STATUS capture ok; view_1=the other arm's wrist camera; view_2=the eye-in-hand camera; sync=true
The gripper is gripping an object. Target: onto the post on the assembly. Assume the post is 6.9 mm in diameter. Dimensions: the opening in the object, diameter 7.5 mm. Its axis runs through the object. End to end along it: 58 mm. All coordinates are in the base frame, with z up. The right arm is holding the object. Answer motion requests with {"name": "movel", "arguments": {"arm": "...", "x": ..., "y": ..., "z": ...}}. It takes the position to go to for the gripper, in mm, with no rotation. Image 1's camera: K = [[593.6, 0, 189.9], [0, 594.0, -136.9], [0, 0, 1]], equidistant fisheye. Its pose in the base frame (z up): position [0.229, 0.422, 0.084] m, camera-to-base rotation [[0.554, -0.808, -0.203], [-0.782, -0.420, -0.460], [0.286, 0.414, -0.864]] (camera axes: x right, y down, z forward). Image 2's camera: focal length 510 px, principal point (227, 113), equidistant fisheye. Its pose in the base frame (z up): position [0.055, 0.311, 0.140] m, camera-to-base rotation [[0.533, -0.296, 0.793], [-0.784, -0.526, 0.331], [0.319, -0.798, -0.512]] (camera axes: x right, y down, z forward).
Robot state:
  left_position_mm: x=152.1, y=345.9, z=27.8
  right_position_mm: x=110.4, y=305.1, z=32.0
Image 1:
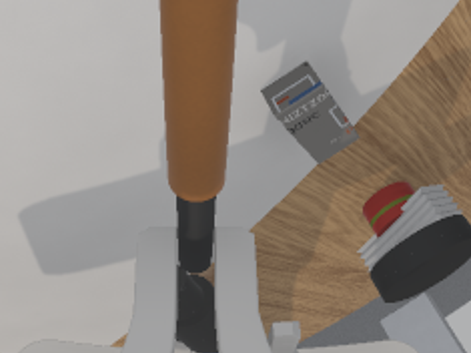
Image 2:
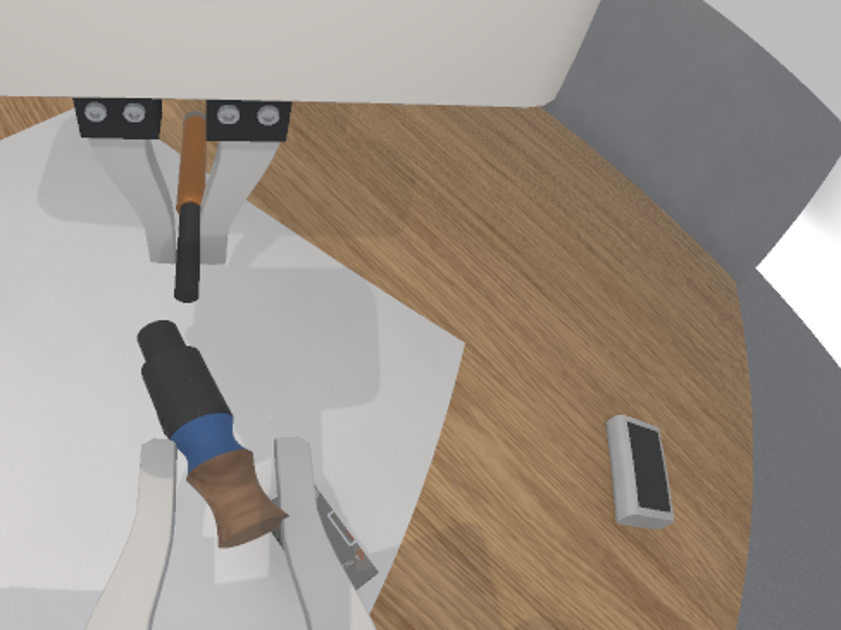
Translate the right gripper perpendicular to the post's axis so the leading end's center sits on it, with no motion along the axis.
{"name": "movel", "arguments": {"arm": "right", "x": 114.5, "y": 299.3, "z": 33.9}}
